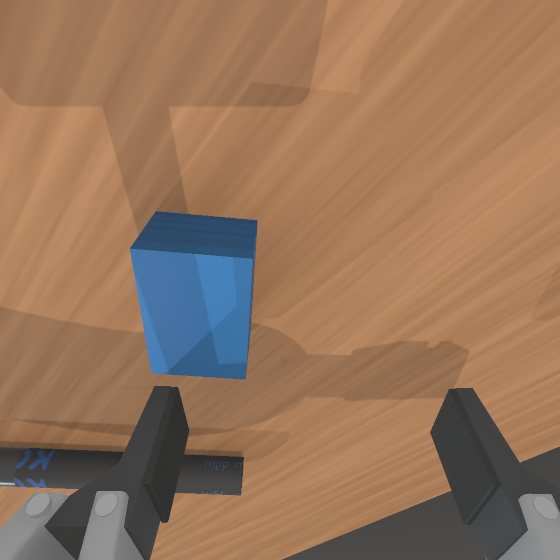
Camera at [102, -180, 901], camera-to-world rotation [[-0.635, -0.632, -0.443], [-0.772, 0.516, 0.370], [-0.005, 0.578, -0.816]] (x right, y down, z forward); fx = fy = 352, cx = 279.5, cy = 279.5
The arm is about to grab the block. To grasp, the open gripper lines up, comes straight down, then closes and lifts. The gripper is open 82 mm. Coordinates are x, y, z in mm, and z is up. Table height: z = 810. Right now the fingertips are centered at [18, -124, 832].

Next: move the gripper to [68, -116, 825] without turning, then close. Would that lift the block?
Yes
